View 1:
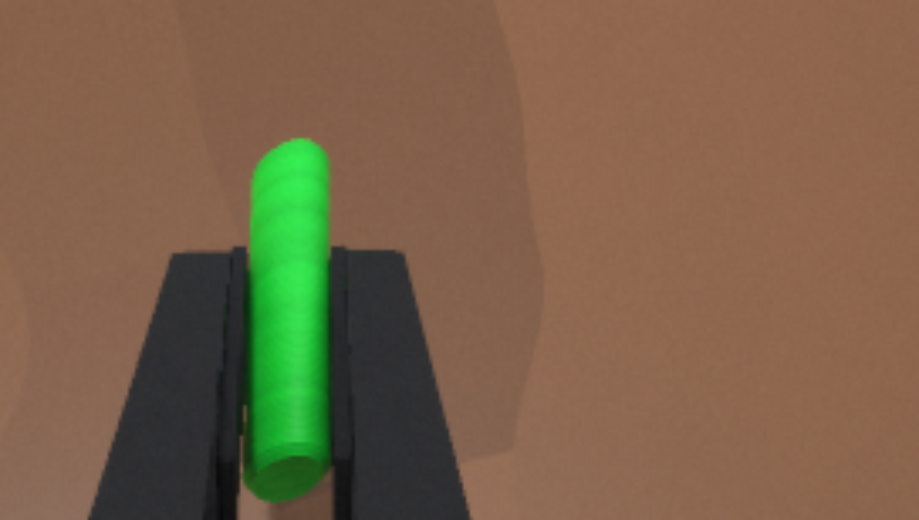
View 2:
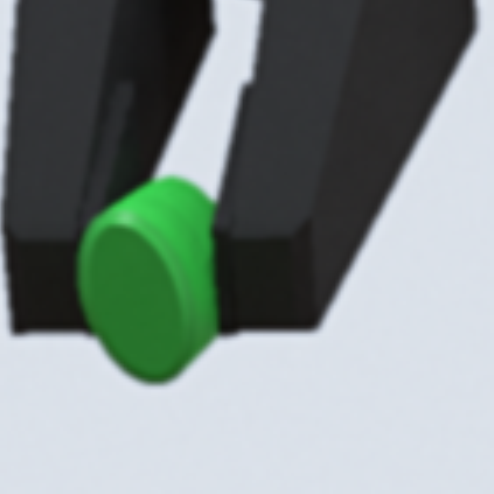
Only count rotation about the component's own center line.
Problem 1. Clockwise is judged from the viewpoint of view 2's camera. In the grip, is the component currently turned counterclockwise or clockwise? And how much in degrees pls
16° counterclockwise
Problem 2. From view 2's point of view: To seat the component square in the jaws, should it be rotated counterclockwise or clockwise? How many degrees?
16° clockwise
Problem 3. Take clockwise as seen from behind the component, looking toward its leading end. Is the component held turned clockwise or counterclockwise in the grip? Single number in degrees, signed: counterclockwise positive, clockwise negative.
-16
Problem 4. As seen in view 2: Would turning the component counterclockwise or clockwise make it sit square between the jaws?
clockwise
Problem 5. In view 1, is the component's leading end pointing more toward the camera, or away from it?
away
